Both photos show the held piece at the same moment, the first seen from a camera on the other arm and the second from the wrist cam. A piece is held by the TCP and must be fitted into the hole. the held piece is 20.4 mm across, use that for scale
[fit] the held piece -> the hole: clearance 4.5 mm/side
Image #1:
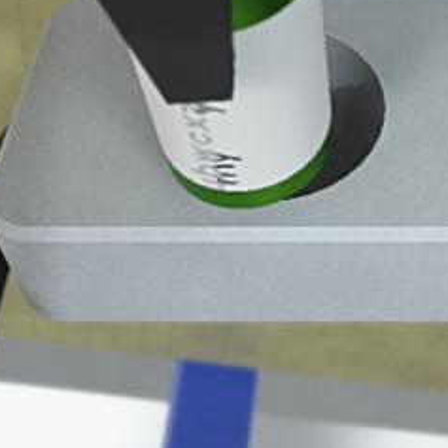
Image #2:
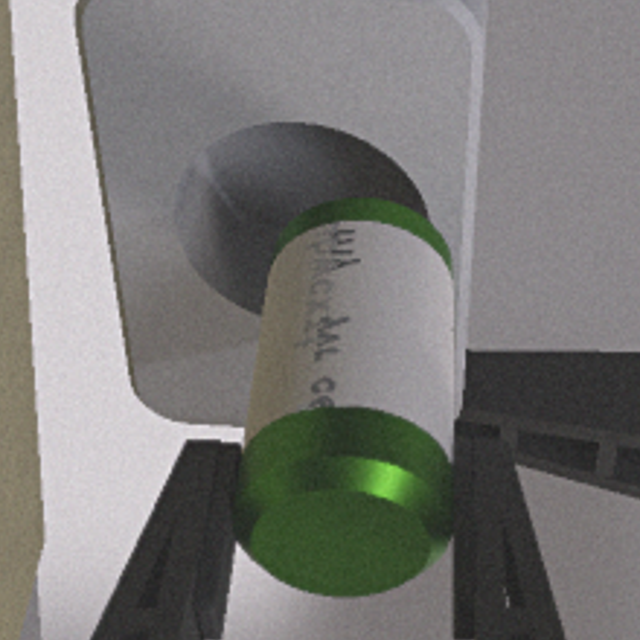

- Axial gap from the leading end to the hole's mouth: 1 mm
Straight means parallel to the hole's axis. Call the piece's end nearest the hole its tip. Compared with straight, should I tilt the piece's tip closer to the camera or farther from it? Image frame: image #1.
Closer to the camera.
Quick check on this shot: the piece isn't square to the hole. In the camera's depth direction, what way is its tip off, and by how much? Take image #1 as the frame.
Away from the camera, 3°
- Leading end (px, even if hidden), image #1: (251, 144)
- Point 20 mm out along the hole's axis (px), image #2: (274, 350)
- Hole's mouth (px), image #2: (302, 230)
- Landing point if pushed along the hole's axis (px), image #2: (364, 250)
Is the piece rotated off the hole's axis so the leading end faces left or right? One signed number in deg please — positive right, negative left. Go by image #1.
3
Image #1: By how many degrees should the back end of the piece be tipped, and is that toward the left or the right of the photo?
3°, toward the right.
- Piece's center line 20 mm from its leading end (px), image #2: (353, 384)
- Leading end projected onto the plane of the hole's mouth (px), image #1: (251, 149)
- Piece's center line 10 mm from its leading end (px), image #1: (240, 95)
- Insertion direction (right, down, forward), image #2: [0.05, -0.61, 0.79]
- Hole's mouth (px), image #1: (273, 105)
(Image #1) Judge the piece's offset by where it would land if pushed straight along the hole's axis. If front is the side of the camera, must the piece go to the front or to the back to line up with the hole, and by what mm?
To the back, 7 mm.
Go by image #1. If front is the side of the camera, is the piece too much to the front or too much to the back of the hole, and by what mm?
Too much to the front, 7 mm.
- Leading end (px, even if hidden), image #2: (363, 255)
